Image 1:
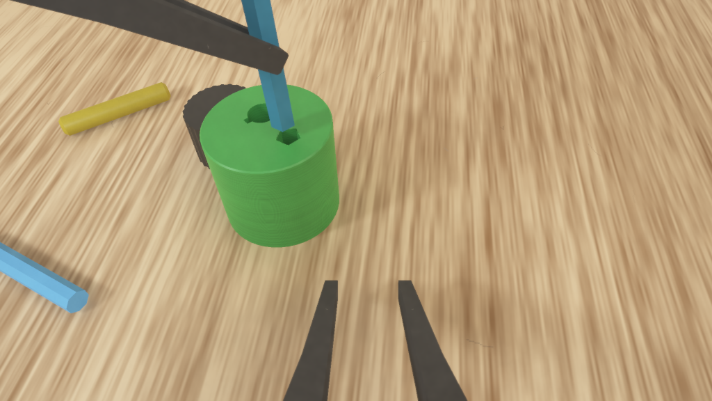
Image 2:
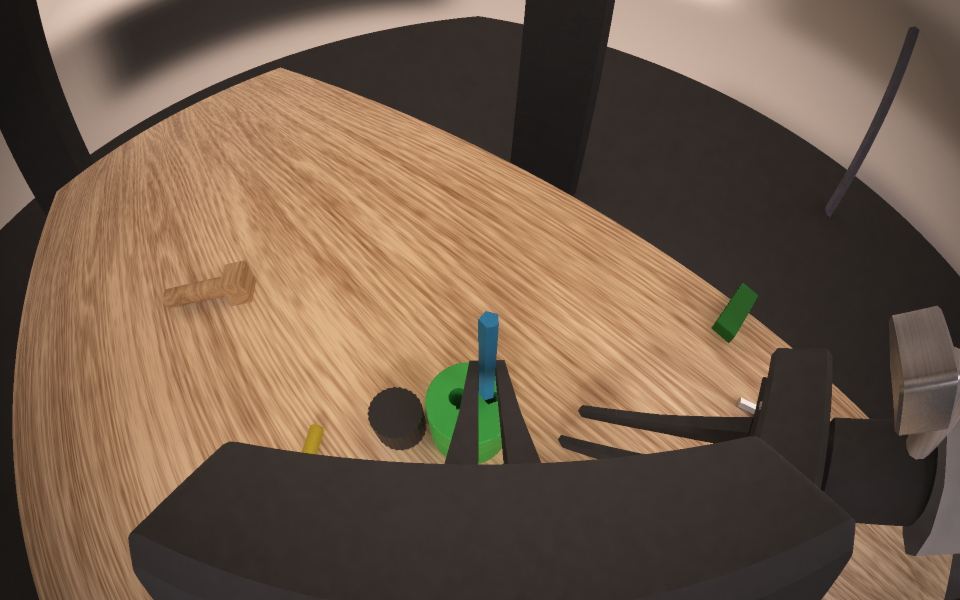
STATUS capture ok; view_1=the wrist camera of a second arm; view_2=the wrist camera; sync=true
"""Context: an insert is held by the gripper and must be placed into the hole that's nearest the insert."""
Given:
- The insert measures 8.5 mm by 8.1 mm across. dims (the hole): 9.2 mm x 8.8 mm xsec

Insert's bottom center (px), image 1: [283, 124]
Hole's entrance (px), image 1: [288, 135]
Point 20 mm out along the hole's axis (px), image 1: [280, 92]
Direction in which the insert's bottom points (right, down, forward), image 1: [0.05, 0.66, 0.75]
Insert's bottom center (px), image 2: [486, 393]
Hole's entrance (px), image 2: [490, 396]
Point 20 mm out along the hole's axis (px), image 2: [492, 380]
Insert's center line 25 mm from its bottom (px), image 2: [487, 372]
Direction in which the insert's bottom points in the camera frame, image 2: [0.00, 0.63, 0.78]
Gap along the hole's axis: 4 mm
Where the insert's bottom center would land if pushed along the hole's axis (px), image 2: [486, 396]
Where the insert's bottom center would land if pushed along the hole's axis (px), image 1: [285, 132]

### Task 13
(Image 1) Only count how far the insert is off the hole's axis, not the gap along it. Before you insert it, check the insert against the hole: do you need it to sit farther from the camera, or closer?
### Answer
Closer

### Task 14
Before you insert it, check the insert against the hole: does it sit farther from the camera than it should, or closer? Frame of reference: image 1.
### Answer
Farther

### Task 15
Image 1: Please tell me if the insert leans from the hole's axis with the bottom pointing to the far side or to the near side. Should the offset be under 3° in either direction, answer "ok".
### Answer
ok

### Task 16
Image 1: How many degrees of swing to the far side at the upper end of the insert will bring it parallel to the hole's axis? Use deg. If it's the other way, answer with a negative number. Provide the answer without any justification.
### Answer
-1.8

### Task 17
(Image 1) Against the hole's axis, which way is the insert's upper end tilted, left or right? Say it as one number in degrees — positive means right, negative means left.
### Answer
-1.2

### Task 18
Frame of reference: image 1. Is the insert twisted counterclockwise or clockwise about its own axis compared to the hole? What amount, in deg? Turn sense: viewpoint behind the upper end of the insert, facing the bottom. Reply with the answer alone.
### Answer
Clockwise, 2.1°

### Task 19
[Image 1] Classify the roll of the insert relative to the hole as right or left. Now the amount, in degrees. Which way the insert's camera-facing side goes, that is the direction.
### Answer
Left, 2.1°

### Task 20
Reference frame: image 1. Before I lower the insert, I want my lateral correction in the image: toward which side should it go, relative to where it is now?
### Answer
The right.

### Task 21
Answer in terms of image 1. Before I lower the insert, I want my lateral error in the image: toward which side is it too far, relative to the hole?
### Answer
The left.
